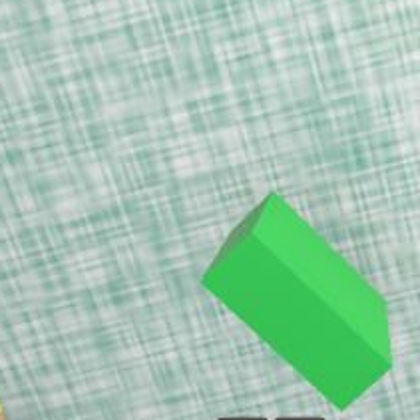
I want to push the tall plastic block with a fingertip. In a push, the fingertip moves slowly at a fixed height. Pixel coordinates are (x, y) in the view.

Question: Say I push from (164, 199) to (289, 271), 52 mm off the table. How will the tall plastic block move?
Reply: It slides, and turns clockwise by about 10° (seen from above).

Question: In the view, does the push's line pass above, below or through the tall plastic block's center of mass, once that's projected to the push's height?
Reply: Above it

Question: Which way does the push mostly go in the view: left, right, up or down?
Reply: right
